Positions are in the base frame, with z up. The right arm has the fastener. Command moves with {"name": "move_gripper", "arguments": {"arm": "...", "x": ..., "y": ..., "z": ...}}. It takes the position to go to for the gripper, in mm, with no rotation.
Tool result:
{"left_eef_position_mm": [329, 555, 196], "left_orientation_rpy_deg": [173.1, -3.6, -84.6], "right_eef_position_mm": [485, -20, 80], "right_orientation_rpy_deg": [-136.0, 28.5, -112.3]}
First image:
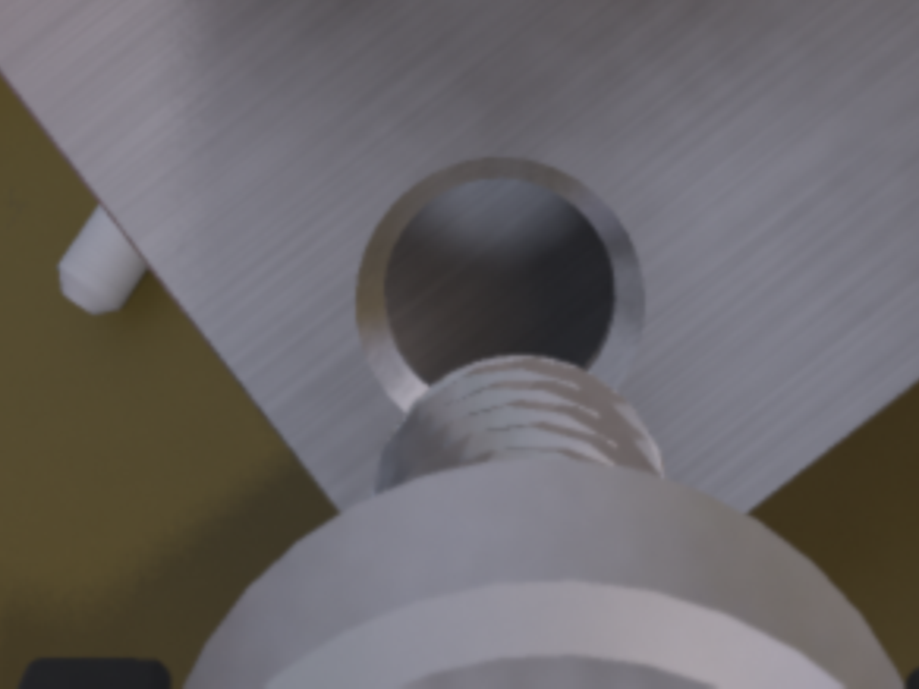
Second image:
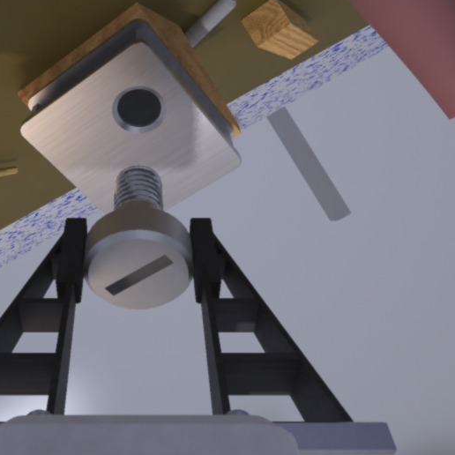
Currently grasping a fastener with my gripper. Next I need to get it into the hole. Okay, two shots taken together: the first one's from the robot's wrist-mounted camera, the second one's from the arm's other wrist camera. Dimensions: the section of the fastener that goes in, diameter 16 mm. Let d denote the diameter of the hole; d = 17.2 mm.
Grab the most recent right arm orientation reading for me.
[-136.0, 28.5, -112.3]
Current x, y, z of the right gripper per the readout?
[485, -20, 80]
